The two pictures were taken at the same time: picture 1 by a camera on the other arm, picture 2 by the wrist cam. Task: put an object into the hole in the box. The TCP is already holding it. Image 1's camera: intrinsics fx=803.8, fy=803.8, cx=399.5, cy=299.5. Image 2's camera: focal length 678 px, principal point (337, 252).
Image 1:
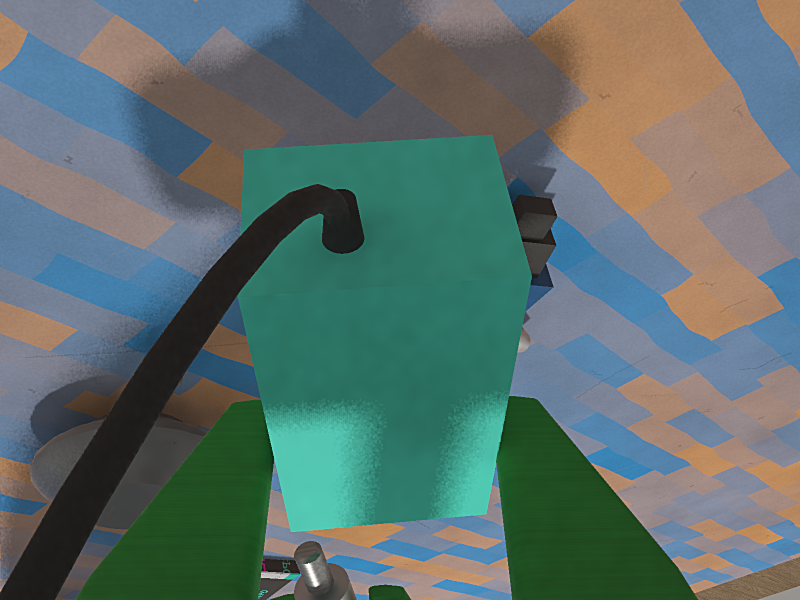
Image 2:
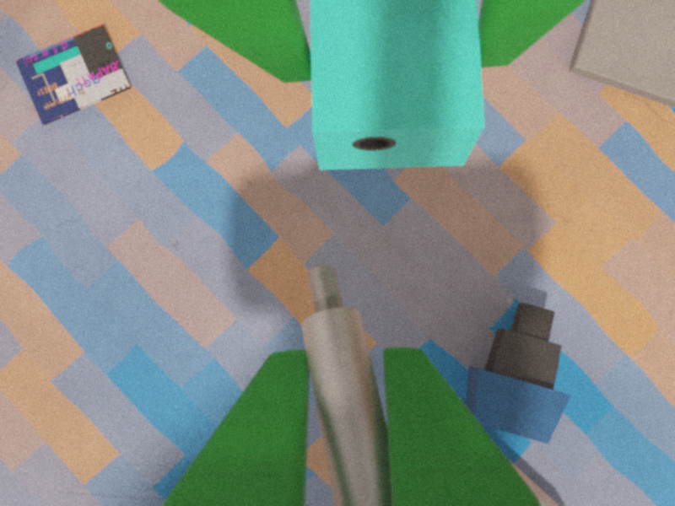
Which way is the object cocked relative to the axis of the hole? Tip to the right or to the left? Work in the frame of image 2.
left
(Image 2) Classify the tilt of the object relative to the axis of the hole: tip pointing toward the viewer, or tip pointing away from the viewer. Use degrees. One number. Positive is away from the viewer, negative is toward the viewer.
18
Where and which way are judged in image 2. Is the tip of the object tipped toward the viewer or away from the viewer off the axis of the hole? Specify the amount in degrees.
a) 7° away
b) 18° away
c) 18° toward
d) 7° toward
b
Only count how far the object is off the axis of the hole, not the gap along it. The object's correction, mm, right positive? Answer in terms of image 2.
11.0 mm
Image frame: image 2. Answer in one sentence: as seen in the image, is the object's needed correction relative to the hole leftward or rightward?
Its needed correction is rightward.
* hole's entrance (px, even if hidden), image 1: (359, 482)
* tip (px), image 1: (306, 549)
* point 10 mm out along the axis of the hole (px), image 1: (361, 509)
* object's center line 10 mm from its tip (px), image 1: (320, 583)
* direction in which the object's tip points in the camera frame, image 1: [-0.20, -0.83, -0.53]
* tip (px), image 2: (320, 268)
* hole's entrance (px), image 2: (374, 143)
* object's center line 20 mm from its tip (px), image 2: (341, 366)
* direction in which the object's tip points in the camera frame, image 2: [-0.19, -0.87, 0.45]
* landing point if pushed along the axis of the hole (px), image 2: (318, 145)
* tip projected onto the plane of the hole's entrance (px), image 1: (294, 488)
